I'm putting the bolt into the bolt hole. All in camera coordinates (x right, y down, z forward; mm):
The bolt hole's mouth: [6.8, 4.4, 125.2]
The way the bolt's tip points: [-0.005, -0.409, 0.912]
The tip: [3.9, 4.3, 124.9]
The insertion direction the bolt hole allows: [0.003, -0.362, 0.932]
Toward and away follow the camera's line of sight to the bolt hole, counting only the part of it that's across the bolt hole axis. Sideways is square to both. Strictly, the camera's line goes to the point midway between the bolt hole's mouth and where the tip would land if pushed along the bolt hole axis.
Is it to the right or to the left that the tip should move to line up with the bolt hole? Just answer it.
right

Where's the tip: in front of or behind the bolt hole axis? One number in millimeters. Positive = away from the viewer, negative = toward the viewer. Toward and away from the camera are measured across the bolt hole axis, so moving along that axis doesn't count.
-0.5

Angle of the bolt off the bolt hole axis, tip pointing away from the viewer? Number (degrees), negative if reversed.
-3
